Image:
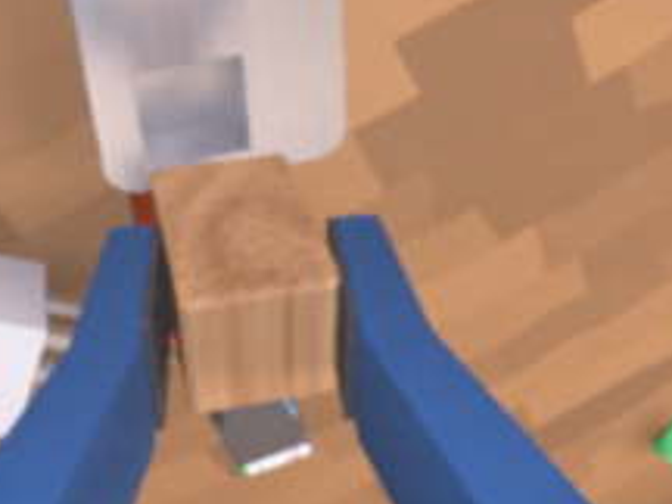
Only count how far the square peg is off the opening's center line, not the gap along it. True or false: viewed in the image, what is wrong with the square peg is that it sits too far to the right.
False
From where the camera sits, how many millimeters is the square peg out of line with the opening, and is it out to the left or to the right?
1.1 mm, to the left
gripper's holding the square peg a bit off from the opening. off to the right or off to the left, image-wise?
to the left
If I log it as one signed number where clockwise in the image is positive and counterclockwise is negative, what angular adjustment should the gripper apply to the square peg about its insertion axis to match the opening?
-4°
